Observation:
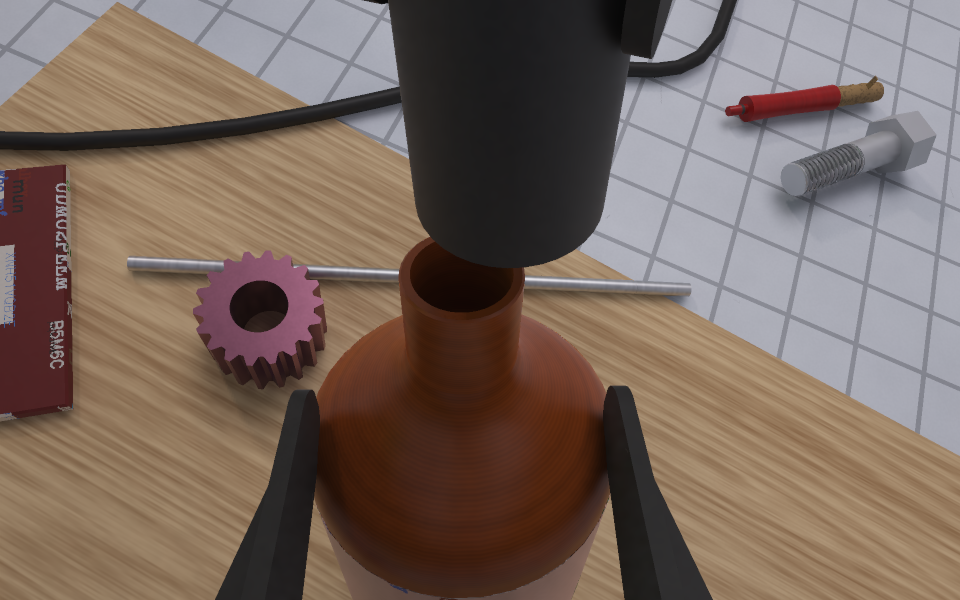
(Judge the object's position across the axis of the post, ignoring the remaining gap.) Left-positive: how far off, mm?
-4.7 mm
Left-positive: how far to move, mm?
4.7 mm
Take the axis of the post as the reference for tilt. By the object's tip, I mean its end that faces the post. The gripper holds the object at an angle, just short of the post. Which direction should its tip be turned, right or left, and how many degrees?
Left, 2 degrees
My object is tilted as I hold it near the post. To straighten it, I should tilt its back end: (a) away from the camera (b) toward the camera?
a
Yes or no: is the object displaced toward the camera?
No
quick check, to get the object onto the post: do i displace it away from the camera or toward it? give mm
toward the camera, 0.8 mm
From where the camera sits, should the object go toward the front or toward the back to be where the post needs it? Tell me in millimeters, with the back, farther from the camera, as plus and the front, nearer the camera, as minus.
-0.8 mm
